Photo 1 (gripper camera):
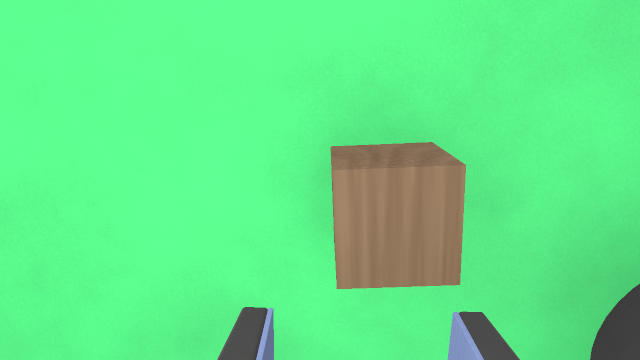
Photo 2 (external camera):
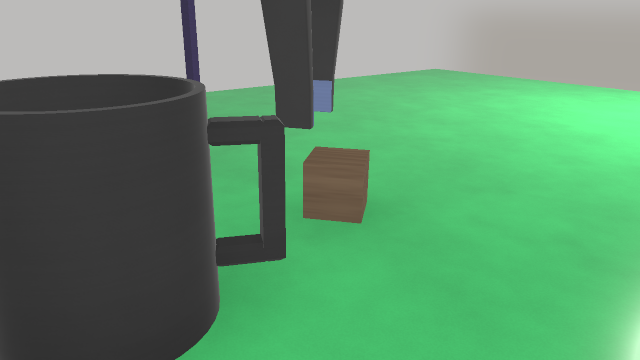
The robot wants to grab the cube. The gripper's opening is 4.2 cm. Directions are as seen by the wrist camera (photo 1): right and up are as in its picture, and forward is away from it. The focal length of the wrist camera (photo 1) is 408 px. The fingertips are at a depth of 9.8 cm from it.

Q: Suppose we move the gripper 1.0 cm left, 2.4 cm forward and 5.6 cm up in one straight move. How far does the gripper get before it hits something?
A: About 3.2 cm

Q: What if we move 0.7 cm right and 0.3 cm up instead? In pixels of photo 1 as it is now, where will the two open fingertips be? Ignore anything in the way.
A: (303, 332) and (478, 336)

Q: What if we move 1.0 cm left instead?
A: (234, 344) and (408, 348)
